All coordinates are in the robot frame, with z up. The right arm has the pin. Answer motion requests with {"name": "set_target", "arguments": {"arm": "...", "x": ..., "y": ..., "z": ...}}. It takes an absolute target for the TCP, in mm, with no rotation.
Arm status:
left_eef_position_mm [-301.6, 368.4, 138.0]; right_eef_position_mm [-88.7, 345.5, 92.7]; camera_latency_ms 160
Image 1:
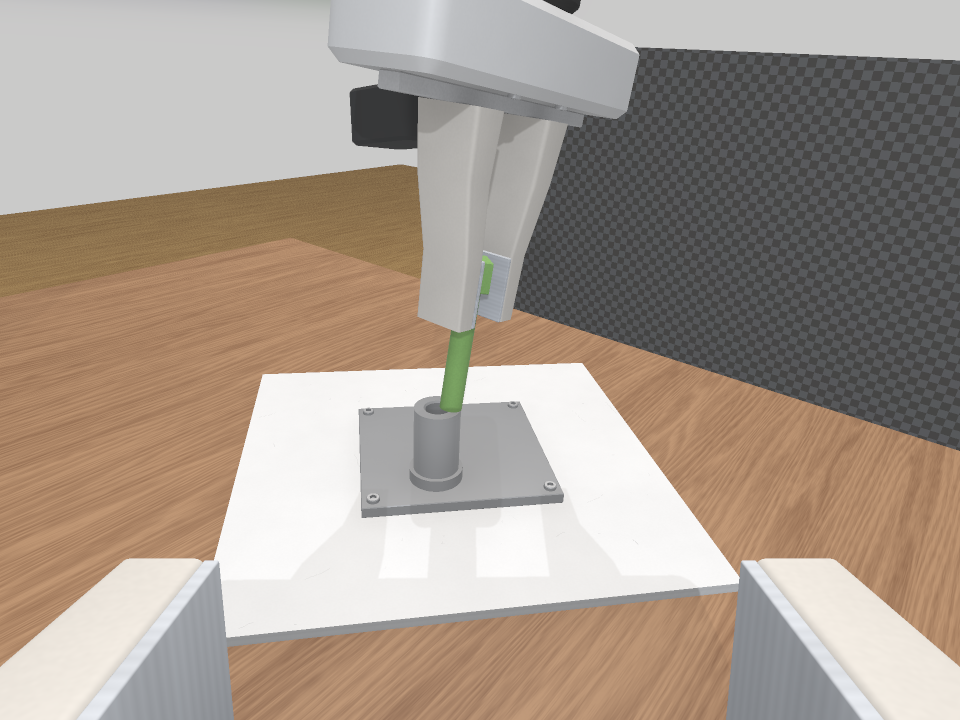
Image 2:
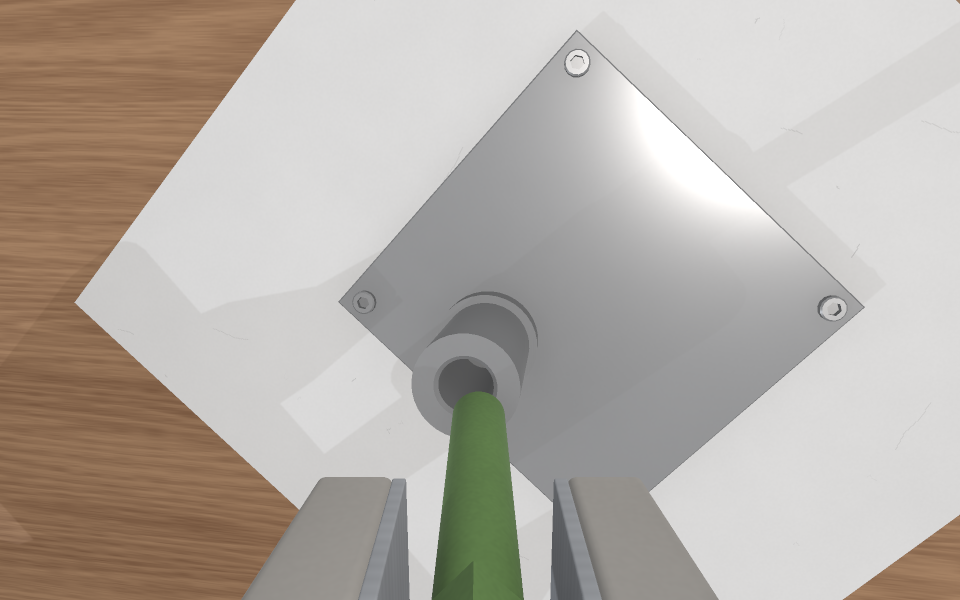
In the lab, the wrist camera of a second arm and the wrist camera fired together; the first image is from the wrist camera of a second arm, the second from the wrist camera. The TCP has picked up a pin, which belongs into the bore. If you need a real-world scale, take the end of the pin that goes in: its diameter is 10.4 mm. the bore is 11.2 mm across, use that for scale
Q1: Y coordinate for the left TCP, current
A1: 368.4 mm
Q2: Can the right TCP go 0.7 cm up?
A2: {"name": "set_target", "arguments": {"arm": "right", "x": -88.7, "y": 345.5, "z": 99.7}}
